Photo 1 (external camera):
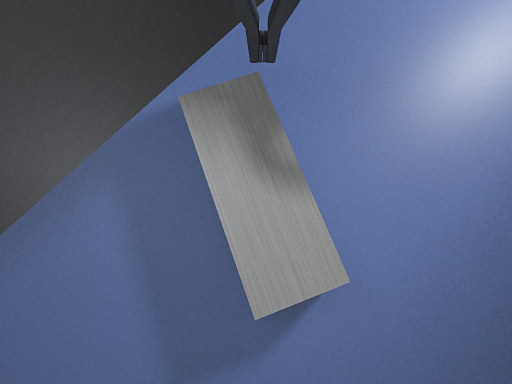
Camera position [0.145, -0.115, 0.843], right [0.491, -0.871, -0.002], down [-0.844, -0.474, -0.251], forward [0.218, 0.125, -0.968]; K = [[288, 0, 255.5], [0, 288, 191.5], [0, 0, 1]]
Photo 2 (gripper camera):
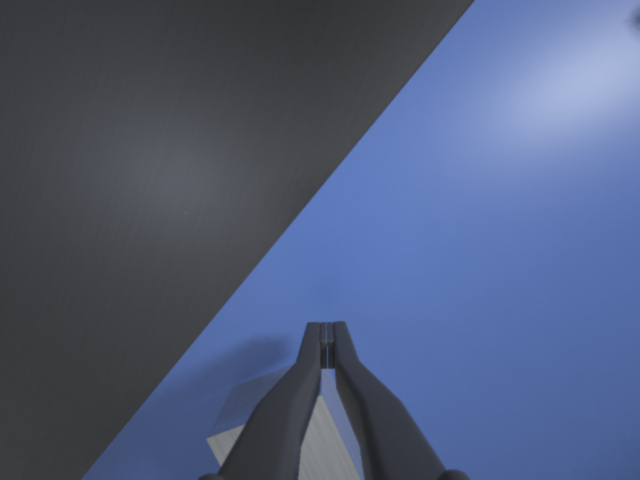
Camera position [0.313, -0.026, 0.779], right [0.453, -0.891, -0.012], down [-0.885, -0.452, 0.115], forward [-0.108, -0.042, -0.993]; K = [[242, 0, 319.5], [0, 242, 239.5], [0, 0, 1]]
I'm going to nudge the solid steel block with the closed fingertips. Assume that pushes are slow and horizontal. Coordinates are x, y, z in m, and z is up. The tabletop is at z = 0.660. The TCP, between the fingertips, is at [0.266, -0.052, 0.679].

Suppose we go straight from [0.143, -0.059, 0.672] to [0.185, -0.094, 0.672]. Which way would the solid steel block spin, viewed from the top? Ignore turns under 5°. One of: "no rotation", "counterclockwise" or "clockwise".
no rotation
